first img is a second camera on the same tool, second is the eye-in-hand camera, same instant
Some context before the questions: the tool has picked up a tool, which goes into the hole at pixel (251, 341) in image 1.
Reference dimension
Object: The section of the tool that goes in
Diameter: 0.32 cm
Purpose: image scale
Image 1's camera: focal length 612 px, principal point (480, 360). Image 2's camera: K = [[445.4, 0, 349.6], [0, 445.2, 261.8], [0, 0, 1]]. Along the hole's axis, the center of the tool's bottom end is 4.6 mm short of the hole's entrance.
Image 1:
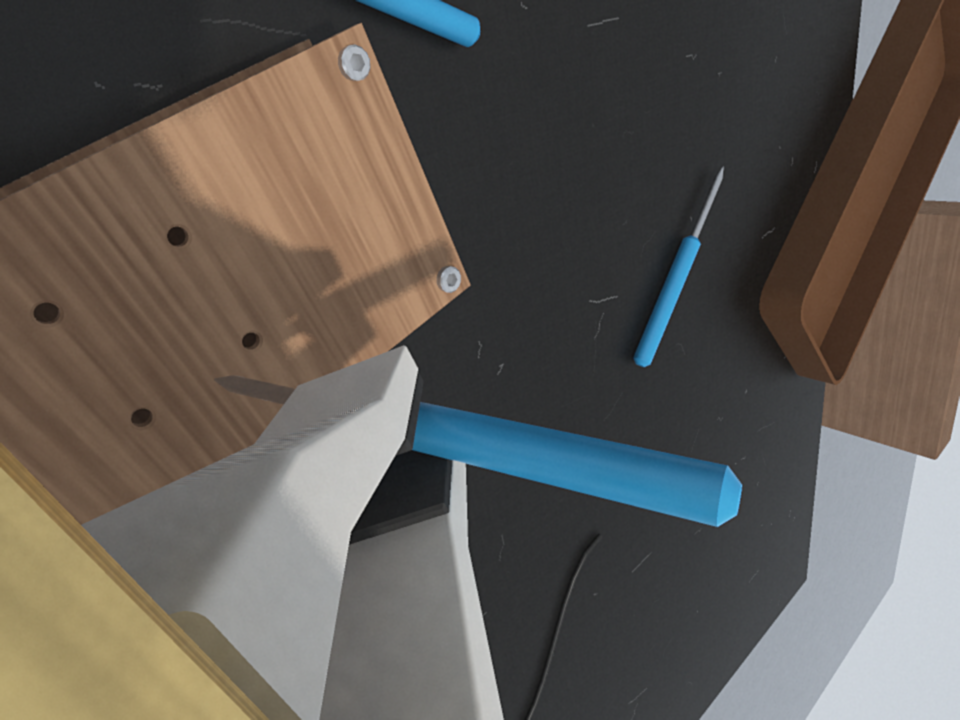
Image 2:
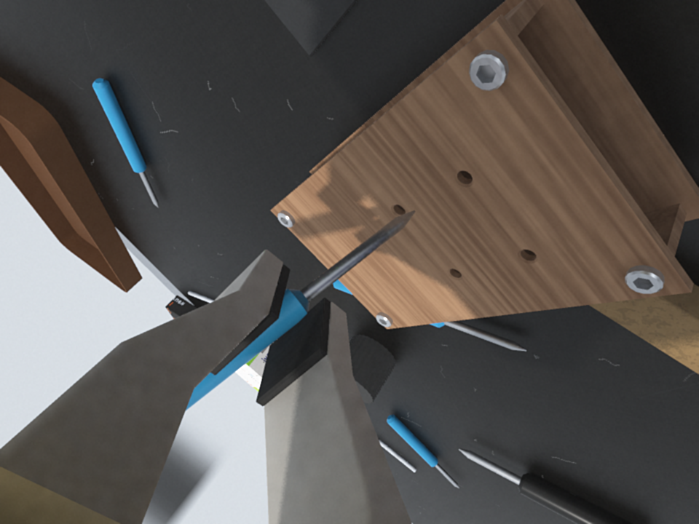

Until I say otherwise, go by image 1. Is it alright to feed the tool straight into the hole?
Not yet. Swing the tool's back end 21° left, pivoting on its tip. Shift the tool 9 mm right and 4 mm up in the image. Then guide it straight in.
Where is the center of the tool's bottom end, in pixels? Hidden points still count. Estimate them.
(214, 379)
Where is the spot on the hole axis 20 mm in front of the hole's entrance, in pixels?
(295, 367)
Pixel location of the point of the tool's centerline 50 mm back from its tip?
(447, 432)
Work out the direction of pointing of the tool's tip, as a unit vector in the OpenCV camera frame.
[-0.88, -0.14, 0.46]
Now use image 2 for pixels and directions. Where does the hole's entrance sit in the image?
(398, 211)
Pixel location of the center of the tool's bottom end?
(414, 211)
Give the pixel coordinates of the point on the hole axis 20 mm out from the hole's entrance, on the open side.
(356, 264)
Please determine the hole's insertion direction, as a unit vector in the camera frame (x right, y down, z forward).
[0.55, -0.69, 0.48]
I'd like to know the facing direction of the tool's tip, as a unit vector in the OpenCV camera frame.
[0.77, -0.60, 0.21]
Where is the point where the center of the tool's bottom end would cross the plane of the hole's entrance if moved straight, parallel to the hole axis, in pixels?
(423, 198)
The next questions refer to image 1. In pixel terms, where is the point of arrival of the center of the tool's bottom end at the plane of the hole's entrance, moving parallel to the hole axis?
(206, 373)
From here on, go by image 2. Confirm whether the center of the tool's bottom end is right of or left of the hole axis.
Right
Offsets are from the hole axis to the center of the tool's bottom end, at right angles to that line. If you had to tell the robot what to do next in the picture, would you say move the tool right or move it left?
I'd say move it left.
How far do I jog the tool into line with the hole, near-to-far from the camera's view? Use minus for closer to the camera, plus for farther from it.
+10 mm
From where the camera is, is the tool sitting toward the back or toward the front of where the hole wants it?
front
